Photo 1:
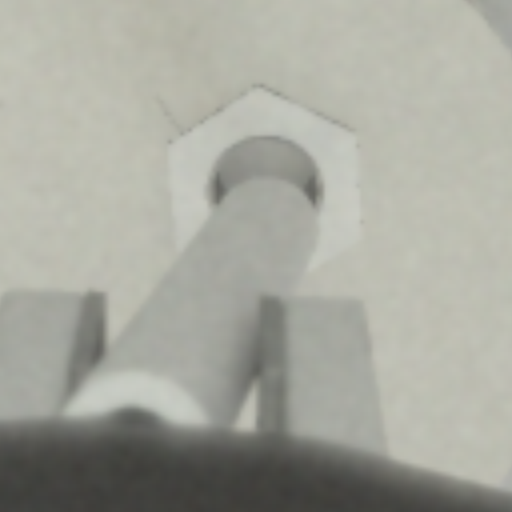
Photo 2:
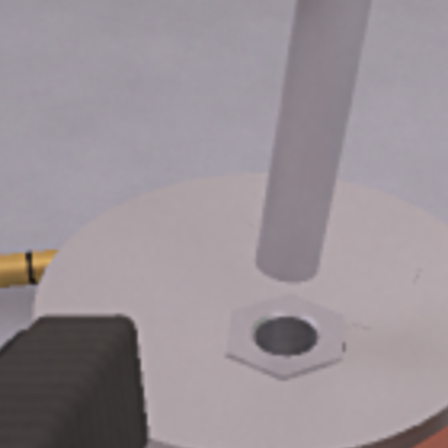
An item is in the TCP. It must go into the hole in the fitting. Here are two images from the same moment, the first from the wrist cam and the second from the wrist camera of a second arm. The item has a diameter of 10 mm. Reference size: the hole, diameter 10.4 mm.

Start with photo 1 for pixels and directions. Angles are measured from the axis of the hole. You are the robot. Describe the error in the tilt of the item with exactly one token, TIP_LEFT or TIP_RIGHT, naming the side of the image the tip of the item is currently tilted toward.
TIP_RIGHT

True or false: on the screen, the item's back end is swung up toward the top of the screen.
True
